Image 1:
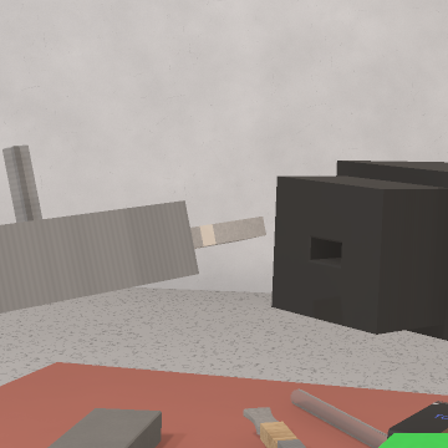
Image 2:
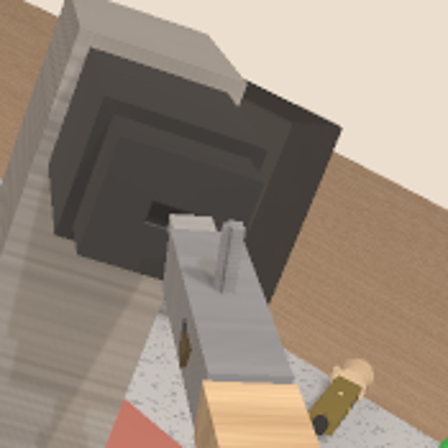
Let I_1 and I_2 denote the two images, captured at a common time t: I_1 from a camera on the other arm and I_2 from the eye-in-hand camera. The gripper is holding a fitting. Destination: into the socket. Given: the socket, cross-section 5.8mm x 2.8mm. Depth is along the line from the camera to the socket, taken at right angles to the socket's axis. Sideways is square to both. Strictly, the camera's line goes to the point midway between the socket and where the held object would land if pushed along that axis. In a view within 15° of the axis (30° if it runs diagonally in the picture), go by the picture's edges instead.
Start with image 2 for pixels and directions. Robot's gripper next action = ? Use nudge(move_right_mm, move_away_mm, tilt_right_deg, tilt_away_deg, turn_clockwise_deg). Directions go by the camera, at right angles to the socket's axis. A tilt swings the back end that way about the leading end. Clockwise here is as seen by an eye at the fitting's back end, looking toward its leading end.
nudge(-2.0, 2.5, 2, -5, 14)
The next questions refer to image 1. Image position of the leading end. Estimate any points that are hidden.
(251, 228)
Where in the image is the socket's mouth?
(324, 251)
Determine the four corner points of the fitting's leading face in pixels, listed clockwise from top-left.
(236, 222), (263, 216), (267, 235), (239, 241)
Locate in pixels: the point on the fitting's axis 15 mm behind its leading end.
(131, 248)
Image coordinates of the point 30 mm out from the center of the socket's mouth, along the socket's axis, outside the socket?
(87, 267)
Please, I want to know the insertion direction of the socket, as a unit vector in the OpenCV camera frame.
[0.65, -0.02, 0.76]
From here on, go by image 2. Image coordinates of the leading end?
(189, 223)
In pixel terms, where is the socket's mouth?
(170, 218)
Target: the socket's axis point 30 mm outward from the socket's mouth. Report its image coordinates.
(203, 308)
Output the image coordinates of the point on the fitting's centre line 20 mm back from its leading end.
(212, 301)
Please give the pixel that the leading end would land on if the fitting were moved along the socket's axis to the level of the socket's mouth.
(178, 196)
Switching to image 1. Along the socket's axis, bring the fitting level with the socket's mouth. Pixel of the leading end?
(325, 225)
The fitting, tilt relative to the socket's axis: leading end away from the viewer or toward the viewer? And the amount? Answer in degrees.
away, 1°
